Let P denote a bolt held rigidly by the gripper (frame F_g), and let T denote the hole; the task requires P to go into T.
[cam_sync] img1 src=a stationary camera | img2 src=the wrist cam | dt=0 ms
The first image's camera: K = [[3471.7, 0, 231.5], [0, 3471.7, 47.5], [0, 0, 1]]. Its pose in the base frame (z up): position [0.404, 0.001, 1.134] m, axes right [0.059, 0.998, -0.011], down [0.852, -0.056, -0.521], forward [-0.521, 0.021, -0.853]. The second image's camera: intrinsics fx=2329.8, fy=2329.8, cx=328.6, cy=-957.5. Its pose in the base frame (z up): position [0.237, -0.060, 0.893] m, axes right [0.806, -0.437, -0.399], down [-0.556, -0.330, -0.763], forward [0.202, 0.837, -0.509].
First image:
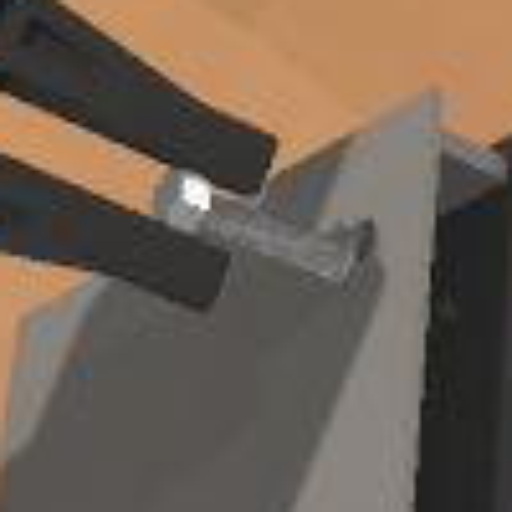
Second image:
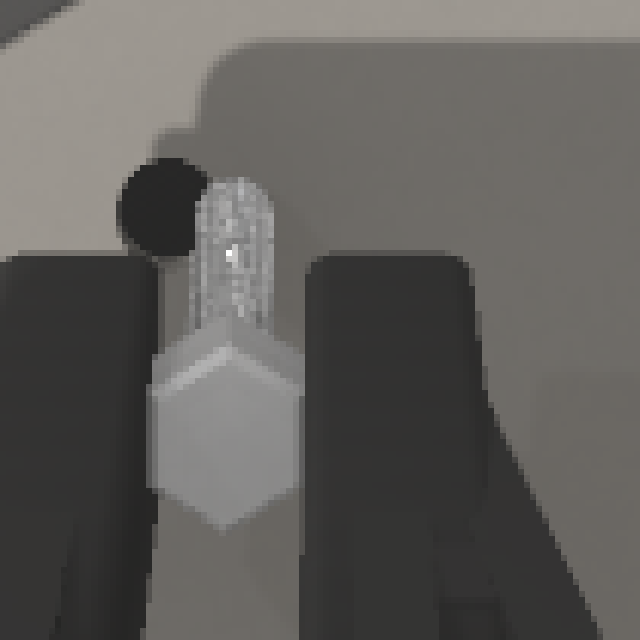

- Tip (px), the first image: [341, 265]
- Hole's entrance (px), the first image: [360, 240]
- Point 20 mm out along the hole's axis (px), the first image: [218, 176]
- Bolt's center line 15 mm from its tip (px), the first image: [232, 220]
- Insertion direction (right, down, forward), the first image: [0.79, 0.38, 0.48]
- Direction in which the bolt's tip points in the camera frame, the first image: [0.82, 0.36, 0.46]
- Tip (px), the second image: [235, 215]
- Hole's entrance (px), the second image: [168, 214]
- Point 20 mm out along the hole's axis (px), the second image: [135, 382]
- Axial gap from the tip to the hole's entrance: 1 mm
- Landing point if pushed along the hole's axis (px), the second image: [236, 207]
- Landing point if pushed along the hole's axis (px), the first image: [350, 269]
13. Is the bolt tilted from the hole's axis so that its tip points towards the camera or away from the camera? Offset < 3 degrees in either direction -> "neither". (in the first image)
neither
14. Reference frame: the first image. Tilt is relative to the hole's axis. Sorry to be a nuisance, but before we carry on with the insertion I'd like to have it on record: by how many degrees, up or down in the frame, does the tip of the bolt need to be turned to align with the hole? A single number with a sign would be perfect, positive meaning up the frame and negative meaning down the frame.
-2°
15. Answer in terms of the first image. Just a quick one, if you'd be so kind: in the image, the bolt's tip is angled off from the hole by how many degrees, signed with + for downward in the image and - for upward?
-2°
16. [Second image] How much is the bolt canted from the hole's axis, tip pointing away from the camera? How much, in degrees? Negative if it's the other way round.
-1
